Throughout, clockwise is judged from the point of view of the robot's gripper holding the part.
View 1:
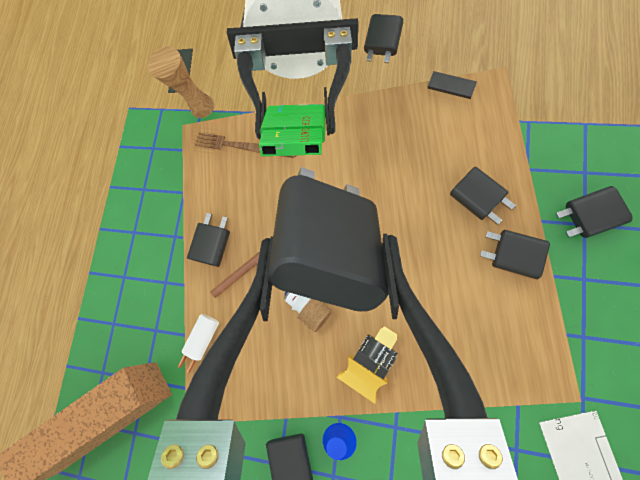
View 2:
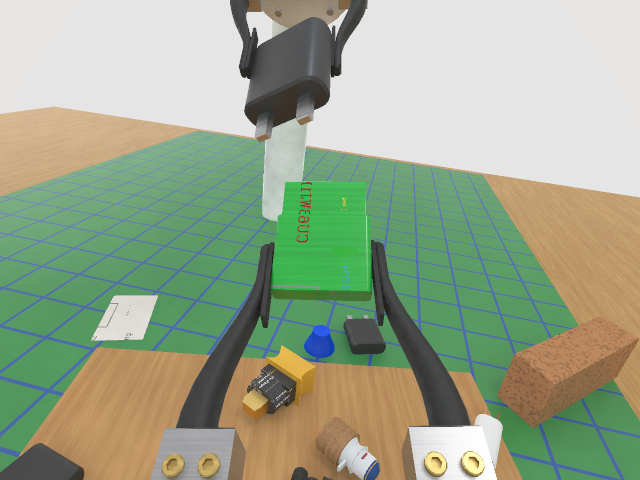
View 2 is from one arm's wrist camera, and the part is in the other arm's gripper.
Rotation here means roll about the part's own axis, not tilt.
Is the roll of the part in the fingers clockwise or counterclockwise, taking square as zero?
Clockwise
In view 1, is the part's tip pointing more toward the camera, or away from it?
Away
